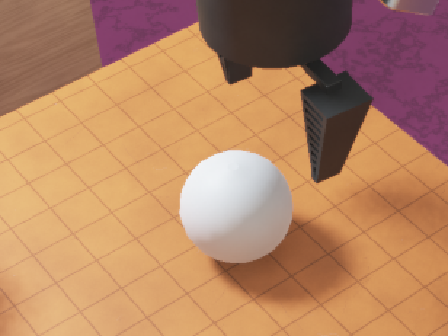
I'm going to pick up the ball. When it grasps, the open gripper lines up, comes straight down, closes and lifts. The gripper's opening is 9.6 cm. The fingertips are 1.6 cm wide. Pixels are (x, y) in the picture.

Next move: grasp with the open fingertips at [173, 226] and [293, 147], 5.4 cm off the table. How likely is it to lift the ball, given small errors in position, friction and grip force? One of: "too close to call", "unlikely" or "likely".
too close to call
